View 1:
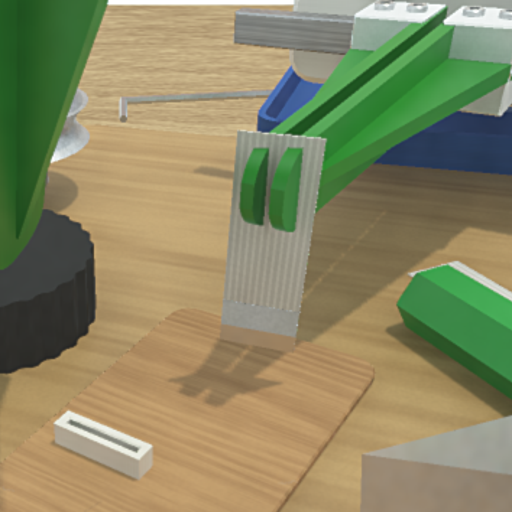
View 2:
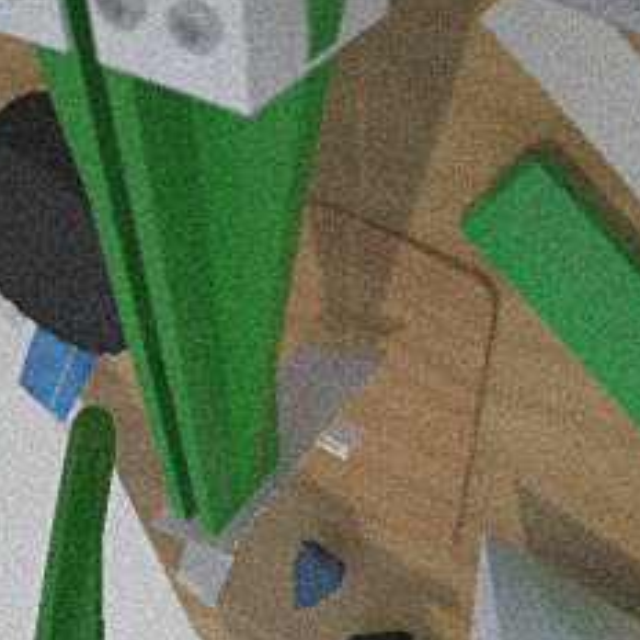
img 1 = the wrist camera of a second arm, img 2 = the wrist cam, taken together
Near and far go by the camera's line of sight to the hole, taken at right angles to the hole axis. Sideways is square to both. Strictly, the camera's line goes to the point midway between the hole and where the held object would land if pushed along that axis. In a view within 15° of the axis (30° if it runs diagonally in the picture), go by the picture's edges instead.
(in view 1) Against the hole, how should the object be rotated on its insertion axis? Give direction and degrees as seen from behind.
Clockwise 14°

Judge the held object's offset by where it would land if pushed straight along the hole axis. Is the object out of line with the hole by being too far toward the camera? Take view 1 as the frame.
No

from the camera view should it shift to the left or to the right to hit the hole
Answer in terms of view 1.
to the left

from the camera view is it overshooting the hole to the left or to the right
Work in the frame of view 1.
to the right

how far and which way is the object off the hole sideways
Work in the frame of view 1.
29.6 mm right

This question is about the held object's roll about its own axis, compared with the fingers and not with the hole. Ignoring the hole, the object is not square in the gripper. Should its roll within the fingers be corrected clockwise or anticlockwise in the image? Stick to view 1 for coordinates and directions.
Clockwise

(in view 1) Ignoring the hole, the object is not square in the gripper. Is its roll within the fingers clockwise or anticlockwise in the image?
Anticlockwise

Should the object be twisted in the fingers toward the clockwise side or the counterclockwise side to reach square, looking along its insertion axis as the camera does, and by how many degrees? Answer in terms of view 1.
the clockwise side, 14 degrees

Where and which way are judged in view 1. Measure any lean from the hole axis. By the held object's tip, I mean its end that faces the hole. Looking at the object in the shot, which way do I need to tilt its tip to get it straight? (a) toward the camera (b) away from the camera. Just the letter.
a

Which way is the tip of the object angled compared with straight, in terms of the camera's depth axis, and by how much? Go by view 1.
Away from the camera, 2°

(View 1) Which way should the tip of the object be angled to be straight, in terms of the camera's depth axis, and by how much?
Toward the camera, 2°
